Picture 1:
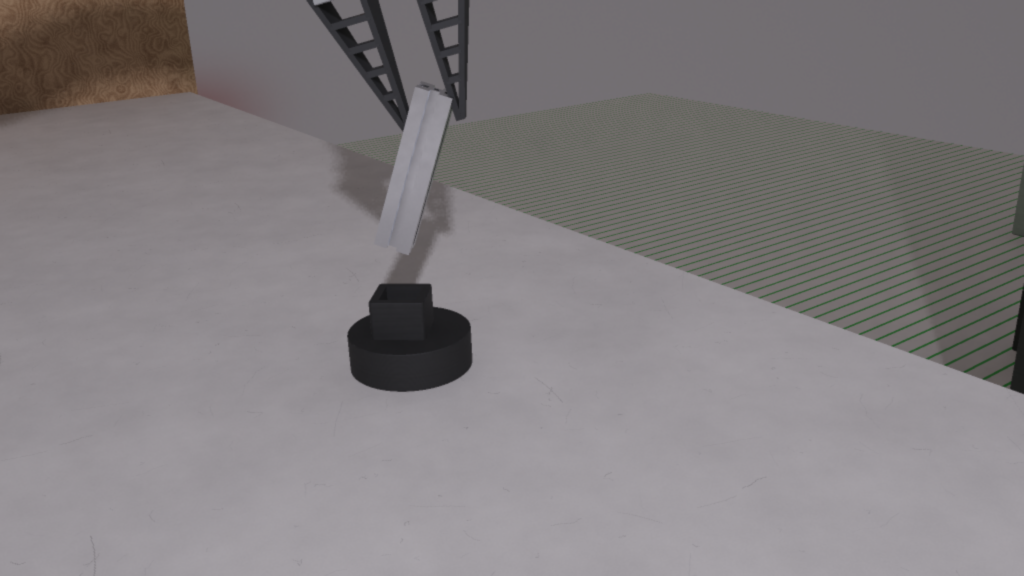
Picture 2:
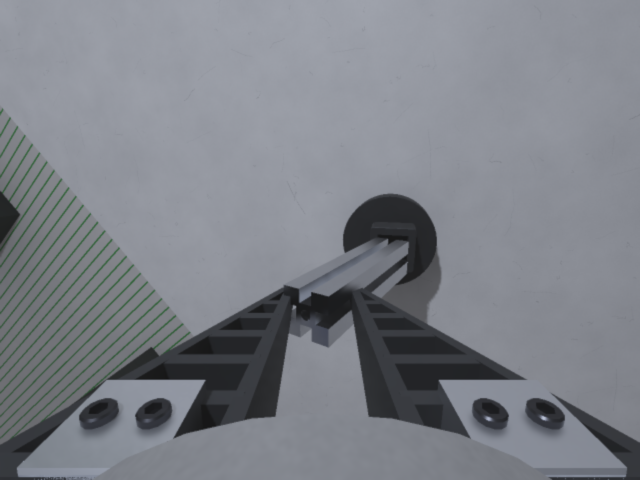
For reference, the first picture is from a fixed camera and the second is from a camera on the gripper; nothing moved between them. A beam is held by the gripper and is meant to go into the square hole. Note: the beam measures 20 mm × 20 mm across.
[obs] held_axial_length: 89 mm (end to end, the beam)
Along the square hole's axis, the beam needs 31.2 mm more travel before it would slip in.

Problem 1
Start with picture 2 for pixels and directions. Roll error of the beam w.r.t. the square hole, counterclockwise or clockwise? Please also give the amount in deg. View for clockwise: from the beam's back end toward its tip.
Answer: 0°
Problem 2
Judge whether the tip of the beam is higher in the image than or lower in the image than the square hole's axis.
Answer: higher
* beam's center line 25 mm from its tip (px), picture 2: [374, 266]
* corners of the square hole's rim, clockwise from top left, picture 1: [386, 286], [422, 286], [415, 299], [378, 299]
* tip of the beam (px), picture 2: [391, 255]
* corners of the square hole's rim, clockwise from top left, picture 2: [377, 234], [408, 236], [406, 265], [376, 263]
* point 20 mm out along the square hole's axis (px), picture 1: [398, 260]
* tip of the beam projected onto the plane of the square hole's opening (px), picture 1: [398, 296]
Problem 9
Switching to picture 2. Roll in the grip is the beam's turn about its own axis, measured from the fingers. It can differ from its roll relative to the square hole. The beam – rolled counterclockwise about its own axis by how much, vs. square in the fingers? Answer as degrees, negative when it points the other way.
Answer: 0
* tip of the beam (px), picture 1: [394, 244]
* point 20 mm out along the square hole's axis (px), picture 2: [391, 257]
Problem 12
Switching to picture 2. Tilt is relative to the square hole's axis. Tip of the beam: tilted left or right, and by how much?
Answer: Right by 19°
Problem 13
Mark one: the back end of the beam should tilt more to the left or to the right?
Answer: right
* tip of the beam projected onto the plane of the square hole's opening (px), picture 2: [392, 243]
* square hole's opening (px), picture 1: [400, 293]
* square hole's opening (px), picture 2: [391, 249]
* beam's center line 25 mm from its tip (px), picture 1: [406, 202]
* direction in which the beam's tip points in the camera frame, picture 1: [-0.29, 0.89, 0.36]
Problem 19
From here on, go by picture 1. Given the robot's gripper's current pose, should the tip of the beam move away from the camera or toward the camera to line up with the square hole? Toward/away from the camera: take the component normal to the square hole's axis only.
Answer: away
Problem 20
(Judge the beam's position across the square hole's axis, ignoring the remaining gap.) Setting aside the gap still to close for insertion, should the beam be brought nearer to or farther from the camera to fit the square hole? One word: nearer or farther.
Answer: farther
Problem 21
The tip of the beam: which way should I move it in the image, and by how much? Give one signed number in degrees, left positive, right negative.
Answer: -18°
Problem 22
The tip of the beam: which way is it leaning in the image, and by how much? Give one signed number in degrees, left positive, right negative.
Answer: 18°
